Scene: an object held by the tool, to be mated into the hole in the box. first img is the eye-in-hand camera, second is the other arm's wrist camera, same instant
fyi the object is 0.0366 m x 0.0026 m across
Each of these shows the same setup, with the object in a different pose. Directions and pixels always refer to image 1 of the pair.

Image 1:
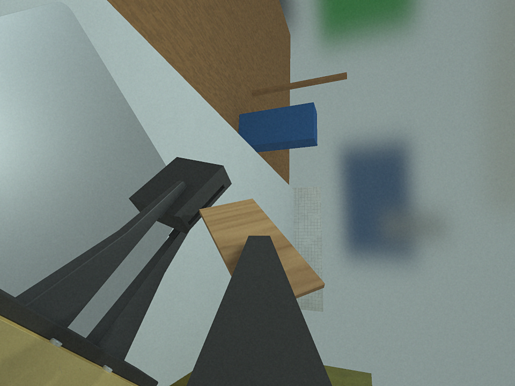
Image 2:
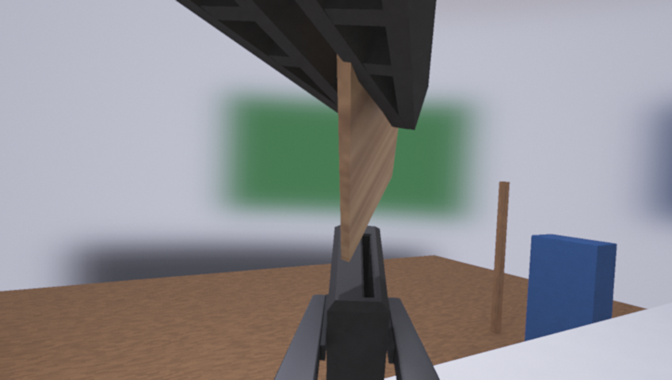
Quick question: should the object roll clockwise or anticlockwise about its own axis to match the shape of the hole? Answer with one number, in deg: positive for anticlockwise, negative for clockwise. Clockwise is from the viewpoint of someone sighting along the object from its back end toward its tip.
+23
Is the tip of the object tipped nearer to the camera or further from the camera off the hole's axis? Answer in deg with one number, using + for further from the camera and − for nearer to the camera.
+18
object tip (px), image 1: [226, 205]
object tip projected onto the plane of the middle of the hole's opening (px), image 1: [210, 200]

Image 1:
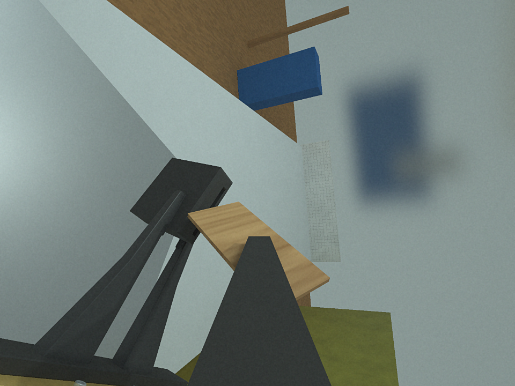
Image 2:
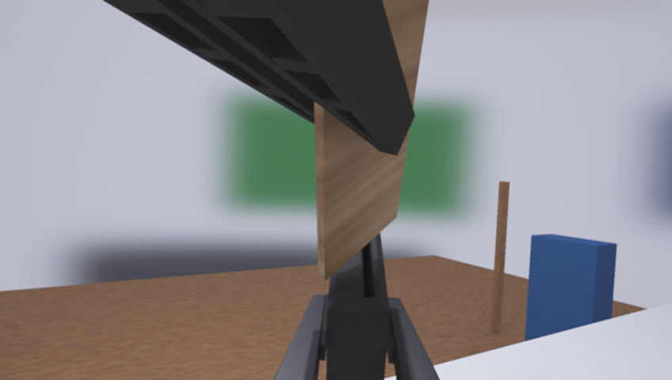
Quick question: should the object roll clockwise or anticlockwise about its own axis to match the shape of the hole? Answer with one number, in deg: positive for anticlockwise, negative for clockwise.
+39
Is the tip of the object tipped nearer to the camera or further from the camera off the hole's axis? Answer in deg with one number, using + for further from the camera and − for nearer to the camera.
+6
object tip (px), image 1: [214, 208]
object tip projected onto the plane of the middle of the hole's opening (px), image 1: [209, 206]
